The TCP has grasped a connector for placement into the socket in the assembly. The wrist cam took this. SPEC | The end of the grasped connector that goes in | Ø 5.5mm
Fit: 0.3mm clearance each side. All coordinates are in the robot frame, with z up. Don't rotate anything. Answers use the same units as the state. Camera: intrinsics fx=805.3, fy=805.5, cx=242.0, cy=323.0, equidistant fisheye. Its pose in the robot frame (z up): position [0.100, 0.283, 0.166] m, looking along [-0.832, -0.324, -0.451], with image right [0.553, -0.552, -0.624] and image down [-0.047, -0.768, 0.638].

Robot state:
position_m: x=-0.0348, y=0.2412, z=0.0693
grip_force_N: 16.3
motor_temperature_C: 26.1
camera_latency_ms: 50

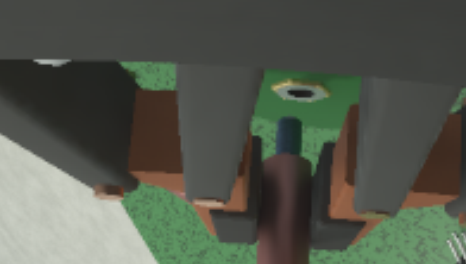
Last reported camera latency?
50 ms

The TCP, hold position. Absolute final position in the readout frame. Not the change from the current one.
x=-0.0348, y=0.2412, z=0.0693
